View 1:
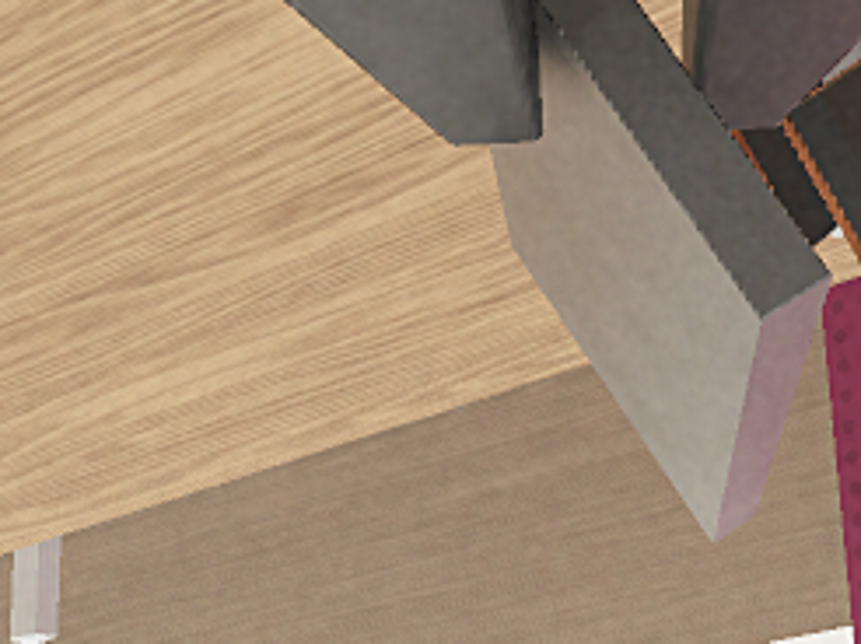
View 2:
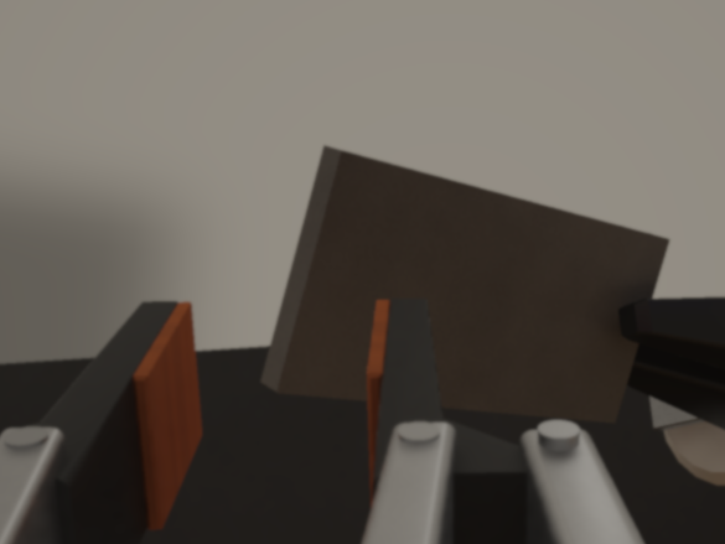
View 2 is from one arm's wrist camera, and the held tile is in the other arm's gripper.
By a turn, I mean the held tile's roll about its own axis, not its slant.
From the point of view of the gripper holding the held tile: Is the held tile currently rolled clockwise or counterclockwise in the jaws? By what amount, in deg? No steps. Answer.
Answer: counterclockwise, 30 degrees
